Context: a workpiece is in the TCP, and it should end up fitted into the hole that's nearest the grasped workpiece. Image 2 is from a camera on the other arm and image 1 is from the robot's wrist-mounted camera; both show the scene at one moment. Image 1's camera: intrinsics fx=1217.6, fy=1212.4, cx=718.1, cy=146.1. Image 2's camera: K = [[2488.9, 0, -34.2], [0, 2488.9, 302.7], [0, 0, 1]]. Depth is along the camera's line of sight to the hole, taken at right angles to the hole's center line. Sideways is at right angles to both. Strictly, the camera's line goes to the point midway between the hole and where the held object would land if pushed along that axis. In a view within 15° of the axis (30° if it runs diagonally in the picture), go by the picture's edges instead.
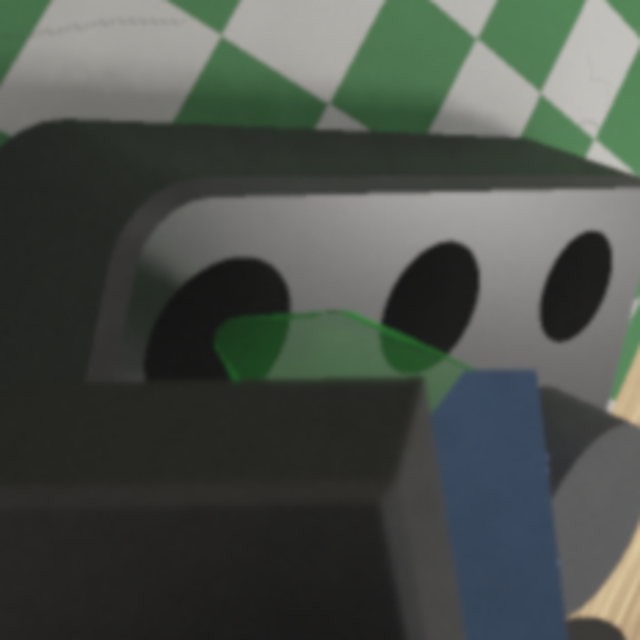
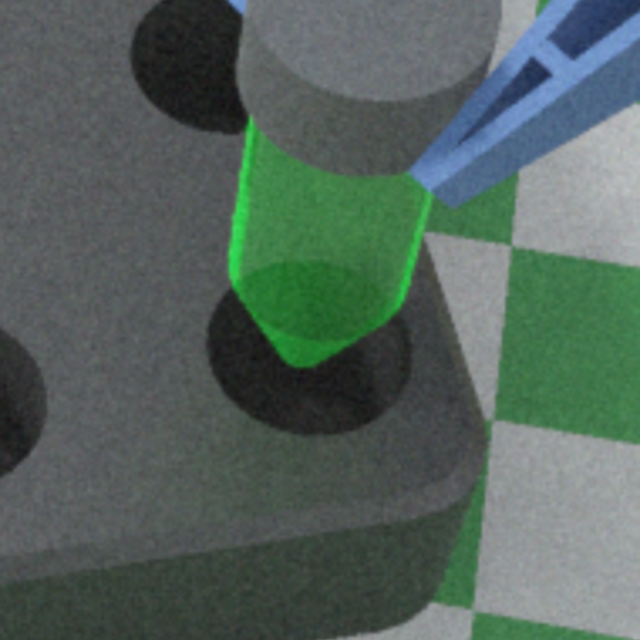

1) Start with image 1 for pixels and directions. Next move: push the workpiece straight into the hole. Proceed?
Yes. It's lined up and straight, so push it straight in.
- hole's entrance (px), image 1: [222, 338]
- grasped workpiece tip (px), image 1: [229, 335]
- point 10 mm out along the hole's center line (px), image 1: [277, 366]
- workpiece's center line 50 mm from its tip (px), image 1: [547, 497]
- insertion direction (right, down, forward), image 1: [-0.85, -0.27, 0.46]
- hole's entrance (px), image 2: [309, 346]
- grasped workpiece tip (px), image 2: [301, 349]
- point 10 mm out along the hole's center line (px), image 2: [320, 293]
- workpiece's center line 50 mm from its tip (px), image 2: [365, 45]
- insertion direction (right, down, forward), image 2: [0.00, 0.54, 0.84]
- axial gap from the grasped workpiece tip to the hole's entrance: 0 mm
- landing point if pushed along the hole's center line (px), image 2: [301, 350]
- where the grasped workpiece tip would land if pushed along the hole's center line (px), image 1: [228, 334]

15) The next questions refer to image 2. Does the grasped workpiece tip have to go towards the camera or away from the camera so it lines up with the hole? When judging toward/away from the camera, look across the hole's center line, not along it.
away

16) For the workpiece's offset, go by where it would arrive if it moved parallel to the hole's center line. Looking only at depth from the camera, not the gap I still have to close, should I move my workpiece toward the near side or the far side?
Toward the far side.
